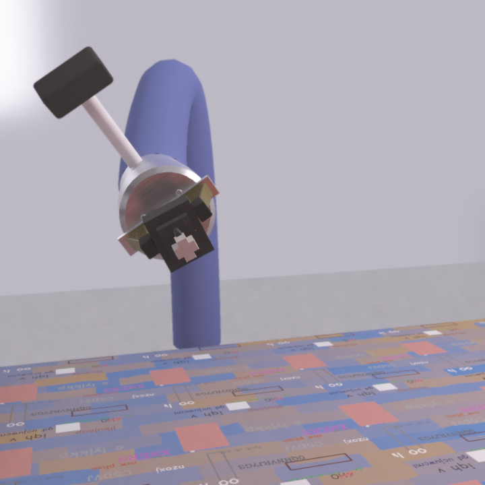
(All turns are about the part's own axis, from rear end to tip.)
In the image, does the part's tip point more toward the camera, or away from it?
toward
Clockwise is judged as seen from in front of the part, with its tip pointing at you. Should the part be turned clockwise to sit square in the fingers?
no
